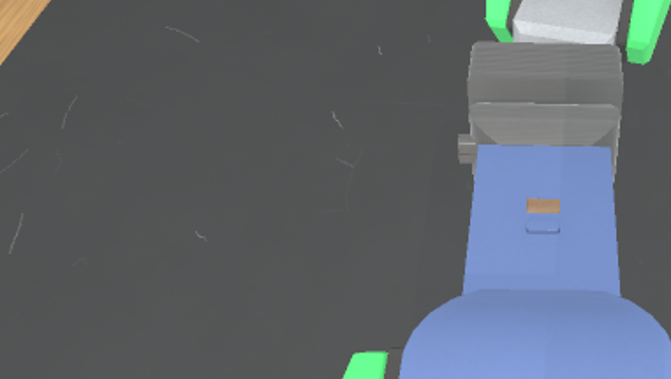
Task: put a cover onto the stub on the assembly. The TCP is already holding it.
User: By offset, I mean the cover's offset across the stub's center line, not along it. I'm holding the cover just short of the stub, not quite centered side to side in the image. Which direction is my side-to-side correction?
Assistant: Rightward.

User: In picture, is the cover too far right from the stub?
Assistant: No

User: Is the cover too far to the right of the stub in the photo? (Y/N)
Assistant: N

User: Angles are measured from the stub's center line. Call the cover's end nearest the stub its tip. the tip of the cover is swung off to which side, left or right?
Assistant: left

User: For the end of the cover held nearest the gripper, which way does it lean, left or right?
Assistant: right

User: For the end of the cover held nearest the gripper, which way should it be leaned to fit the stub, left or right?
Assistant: left
